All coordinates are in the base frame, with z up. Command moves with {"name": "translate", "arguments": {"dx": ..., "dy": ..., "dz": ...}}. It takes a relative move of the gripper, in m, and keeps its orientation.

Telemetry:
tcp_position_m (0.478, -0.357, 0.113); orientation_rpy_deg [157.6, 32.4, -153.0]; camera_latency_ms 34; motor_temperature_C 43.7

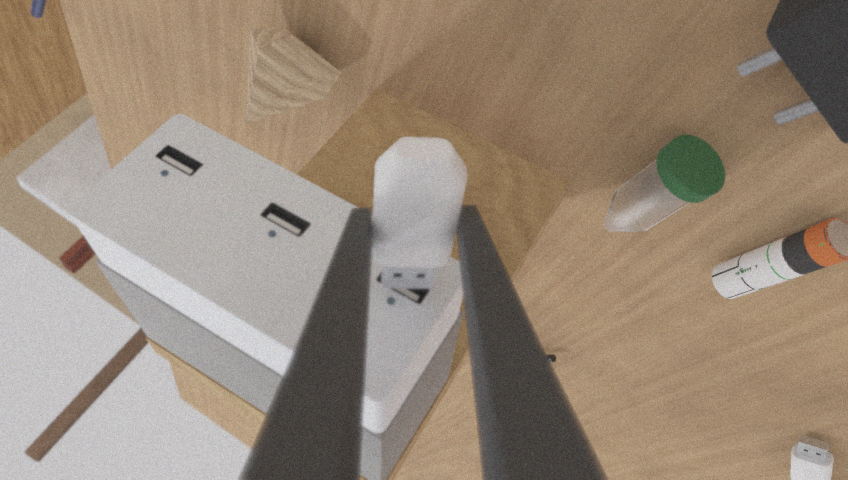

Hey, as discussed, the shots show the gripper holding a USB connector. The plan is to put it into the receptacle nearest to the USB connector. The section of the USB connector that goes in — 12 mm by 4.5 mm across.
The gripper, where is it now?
(0.478, -0.357, 0.113)
